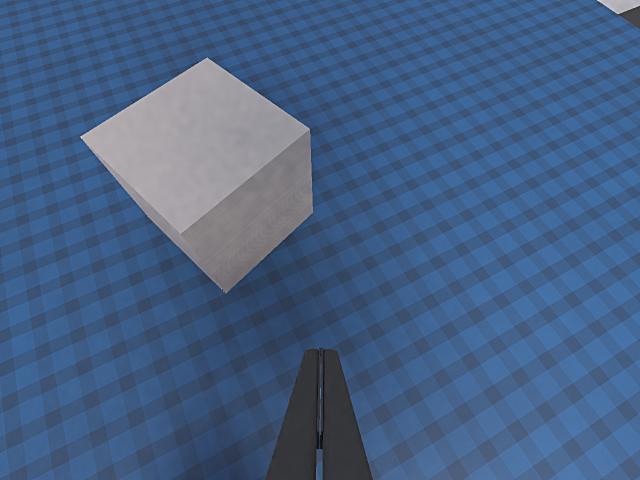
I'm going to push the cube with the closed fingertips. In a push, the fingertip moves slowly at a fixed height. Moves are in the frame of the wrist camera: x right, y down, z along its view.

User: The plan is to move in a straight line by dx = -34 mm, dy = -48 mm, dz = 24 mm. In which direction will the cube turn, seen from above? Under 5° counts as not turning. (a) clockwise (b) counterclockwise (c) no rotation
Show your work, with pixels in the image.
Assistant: The push goes from (321, 355) to (236, 216).
In the image, it goes mostly up.
The center of mass is at (216, 181).
The push's line passes through the center of mass.
Pushing up, through the center of mass, slides it with almost no turn.
Answer: c
